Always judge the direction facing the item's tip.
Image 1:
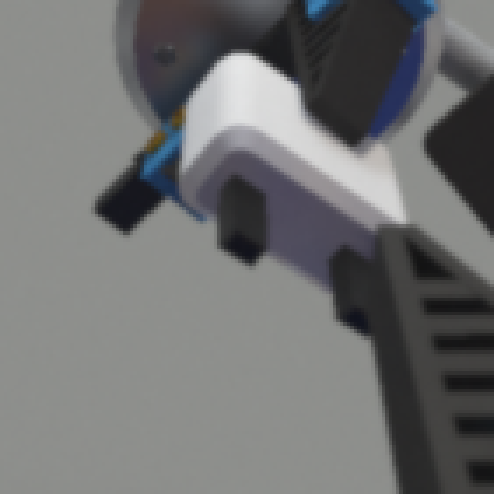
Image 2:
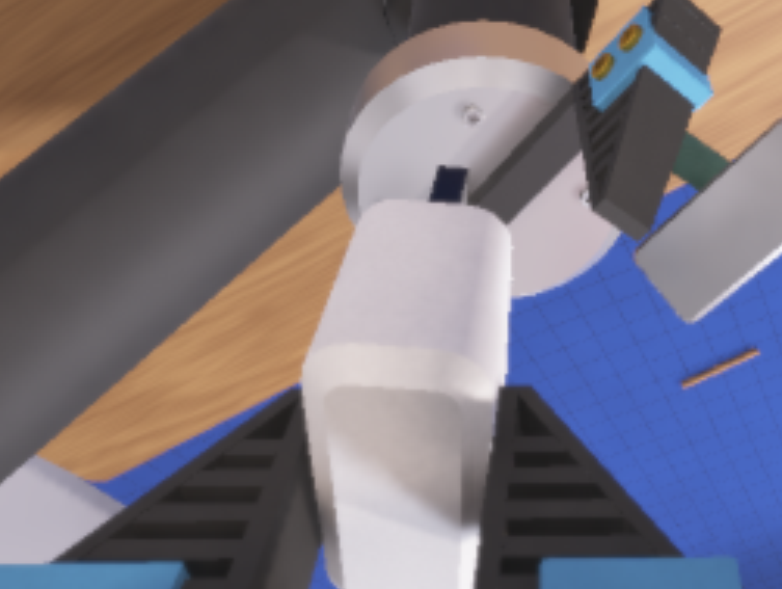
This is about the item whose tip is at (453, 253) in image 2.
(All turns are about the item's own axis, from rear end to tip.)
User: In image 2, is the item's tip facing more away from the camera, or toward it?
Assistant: away
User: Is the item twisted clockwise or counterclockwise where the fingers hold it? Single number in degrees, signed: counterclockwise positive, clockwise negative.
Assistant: 6
